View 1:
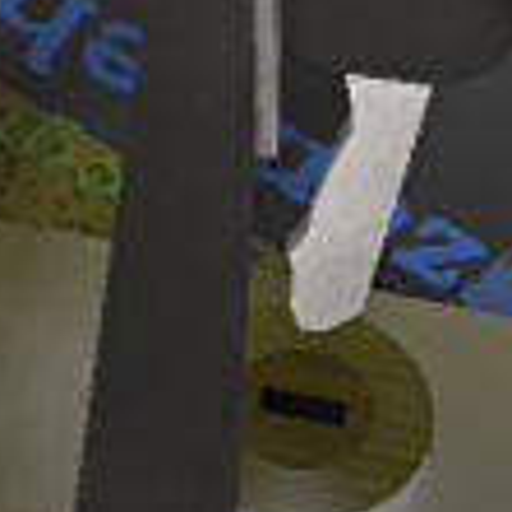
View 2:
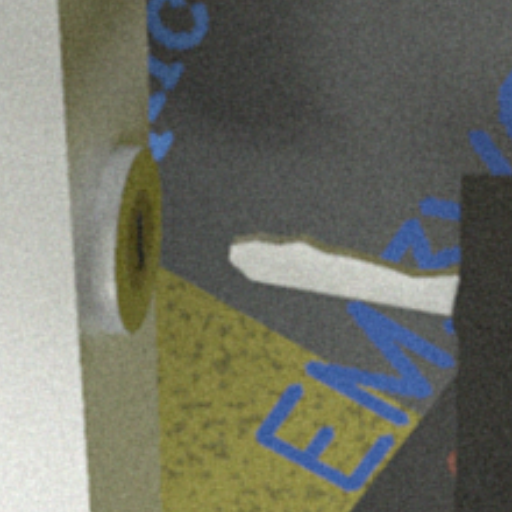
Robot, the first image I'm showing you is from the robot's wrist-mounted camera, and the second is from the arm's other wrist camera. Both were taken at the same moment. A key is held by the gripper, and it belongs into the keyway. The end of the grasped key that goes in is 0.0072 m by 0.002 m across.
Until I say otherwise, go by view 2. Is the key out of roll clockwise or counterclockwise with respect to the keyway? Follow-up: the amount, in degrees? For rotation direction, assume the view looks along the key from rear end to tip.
Counterclockwise, 10.1°
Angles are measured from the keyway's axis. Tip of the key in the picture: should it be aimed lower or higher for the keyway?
lower
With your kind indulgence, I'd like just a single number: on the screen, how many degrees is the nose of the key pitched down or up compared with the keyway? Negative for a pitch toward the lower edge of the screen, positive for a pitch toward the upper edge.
+5.8°
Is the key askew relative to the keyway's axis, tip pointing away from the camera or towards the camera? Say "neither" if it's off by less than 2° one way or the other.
Towards
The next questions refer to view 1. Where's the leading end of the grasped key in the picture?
(312,320)
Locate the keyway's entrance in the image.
(302,407)
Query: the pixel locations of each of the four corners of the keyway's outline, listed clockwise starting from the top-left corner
(262,385), (349,403), (344,428), (255,411)
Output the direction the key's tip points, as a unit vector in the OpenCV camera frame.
[-0.19, 0.75, 0.63]
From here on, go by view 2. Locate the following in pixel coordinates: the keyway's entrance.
(139,241)
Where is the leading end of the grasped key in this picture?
(232,248)
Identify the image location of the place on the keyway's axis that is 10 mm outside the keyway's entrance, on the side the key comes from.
(218,247)
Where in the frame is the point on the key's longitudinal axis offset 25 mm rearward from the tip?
(424,283)
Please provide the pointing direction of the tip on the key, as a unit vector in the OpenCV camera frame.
[-0.98, -0.18, -0.09]
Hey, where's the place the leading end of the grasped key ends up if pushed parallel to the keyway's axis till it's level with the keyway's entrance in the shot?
(139,241)
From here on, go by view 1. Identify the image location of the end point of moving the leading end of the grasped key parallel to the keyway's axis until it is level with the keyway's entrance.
(302,407)
